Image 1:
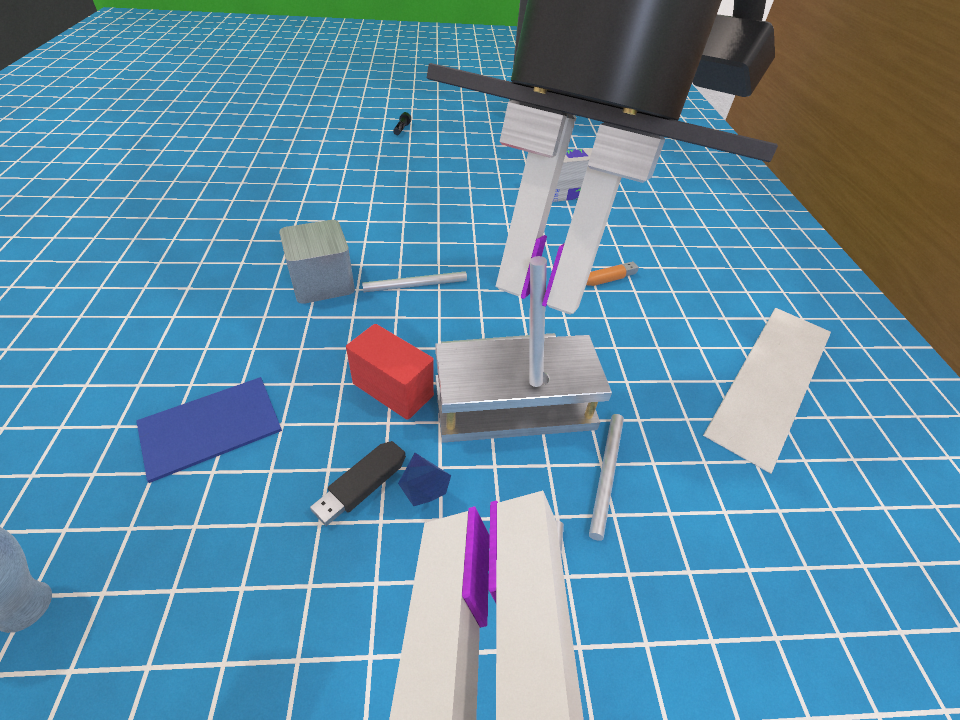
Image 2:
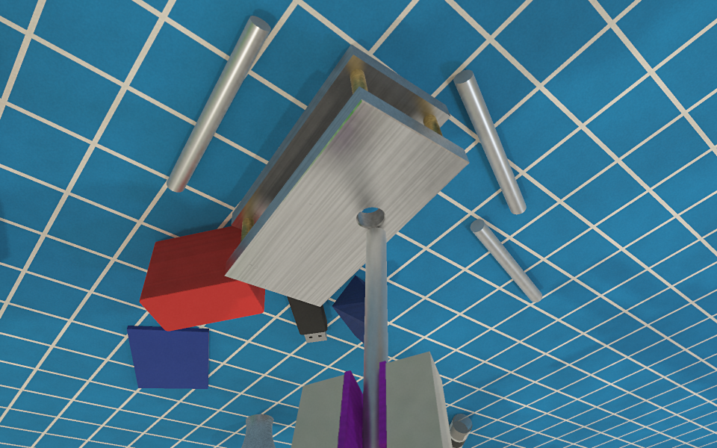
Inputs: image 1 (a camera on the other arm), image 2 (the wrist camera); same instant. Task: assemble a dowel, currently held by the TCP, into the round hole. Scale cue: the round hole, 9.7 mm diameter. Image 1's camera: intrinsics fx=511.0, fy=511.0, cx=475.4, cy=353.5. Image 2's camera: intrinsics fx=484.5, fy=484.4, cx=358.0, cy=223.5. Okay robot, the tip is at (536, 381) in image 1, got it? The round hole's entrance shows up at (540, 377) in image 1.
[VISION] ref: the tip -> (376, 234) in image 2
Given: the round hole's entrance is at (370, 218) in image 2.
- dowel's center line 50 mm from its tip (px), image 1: (537, 309)
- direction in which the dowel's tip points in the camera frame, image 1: [0.07, 0.72, 0.70]
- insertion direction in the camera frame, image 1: [-0.05, 0.68, 0.73]
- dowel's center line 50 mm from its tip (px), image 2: (375, 364)
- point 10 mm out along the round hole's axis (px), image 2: (374, 238)
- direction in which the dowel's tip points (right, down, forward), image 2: [0.03, -0.75, 0.66]
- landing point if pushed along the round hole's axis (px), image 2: (375, 228)
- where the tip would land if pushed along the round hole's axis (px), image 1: (535, 384)

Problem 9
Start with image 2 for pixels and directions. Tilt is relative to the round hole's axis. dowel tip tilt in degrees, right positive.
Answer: 7.2

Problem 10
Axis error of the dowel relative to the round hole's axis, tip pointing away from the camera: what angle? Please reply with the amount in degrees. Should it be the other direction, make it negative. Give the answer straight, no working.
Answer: -2.3

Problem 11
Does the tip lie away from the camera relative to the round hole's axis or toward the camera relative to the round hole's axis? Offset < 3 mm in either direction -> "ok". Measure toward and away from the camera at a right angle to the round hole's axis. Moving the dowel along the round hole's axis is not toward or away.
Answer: away

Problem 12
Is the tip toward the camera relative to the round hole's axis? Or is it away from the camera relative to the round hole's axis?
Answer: away

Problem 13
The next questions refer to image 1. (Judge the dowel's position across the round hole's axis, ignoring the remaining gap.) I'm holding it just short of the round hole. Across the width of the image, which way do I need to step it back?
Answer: To the right.

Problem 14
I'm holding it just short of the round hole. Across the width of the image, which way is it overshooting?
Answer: To the left.

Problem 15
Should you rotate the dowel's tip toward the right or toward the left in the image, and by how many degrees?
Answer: Toward the left, 7.5°

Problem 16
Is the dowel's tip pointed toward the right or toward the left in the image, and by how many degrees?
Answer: Toward the right, 7.5°
